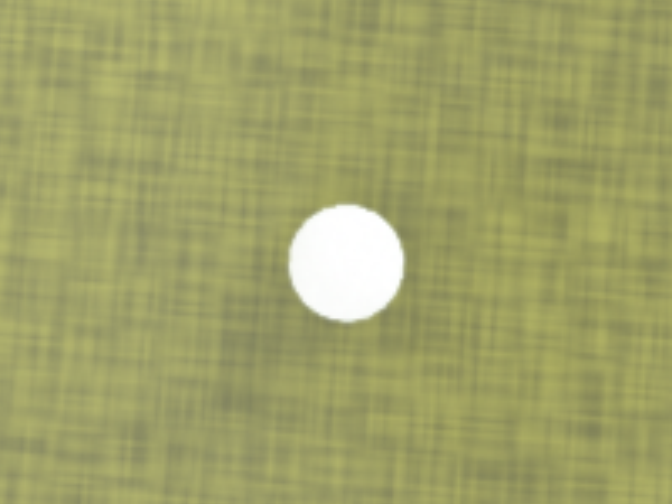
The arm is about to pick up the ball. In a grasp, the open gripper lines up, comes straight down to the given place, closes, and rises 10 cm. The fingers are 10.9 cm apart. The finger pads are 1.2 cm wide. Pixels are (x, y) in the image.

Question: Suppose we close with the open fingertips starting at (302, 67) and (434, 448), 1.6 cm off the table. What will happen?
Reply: It's held firmly, and lifts cleanly.
